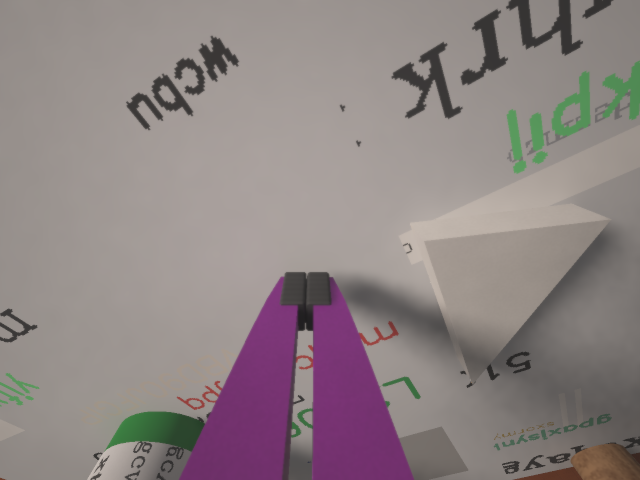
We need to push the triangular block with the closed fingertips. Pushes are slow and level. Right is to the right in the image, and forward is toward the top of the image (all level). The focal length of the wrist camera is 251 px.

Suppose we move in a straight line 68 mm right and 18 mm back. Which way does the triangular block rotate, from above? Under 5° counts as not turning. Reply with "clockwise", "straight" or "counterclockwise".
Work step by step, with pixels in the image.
The push goes from [307, 285] to [473, 318].
In the image, it goes mostly right.
The center of mass is at [486, 284]. Projected to the push's height, it's at [489, 287].
The push's line passes below the center of mass.
Pushing right, below the center of mass, turns it counterclockwise.
Answer: counterclockwise

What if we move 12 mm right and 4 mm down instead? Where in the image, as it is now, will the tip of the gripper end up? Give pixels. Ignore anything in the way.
[337, 277]

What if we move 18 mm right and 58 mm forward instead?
[371, 107]

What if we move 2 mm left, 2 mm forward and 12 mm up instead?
[300, 304]

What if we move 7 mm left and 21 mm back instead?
[290, 326]
